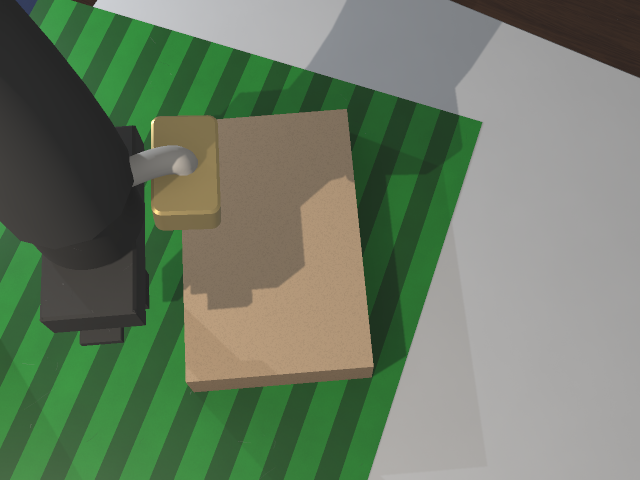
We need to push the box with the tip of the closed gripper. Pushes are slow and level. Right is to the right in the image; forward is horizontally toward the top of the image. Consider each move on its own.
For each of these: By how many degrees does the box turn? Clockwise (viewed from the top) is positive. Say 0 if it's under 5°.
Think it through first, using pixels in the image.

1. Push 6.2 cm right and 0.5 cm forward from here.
Center of mass: [272, 246]
Path: [141, 292] to [233, 284]
Looking along the push, its line passes 2.9 cm right of the center of mass.
Pushing on the right turns it counterclockwise.
Answer: -9

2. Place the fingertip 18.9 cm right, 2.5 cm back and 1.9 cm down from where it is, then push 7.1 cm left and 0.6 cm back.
Center of mass: [272, 246]
Path: [422, 334] to [317, 343]
Looking along the push, its line passes 6.9 cm left of the center of mass.
Pushing on the left turns it clockwise.
Answer: 15
